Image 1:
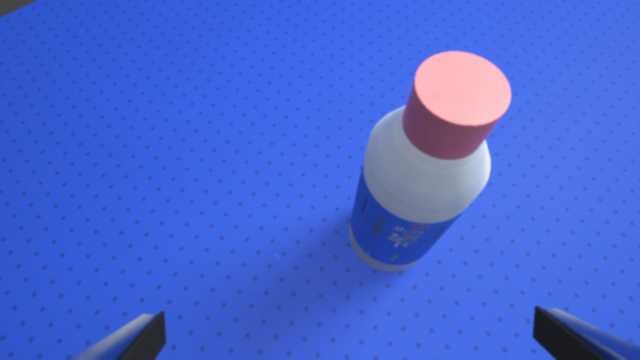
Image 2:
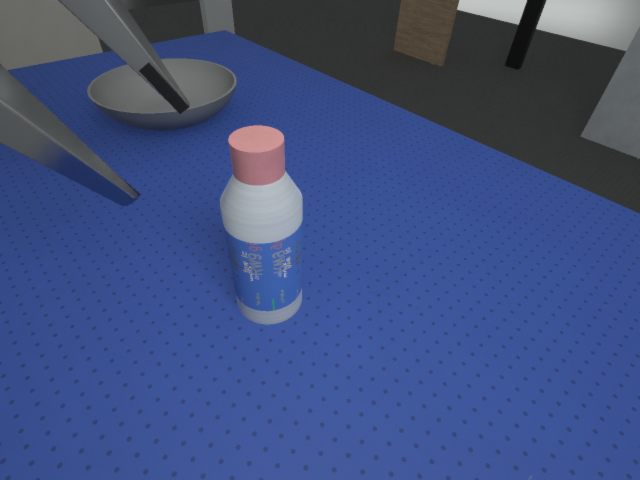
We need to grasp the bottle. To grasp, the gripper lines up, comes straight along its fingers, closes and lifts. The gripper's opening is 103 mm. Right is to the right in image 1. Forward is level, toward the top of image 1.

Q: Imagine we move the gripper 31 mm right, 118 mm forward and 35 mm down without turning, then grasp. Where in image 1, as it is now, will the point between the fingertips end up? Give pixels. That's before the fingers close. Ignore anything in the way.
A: (398, 84)

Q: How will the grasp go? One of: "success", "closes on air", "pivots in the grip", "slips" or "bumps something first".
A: success
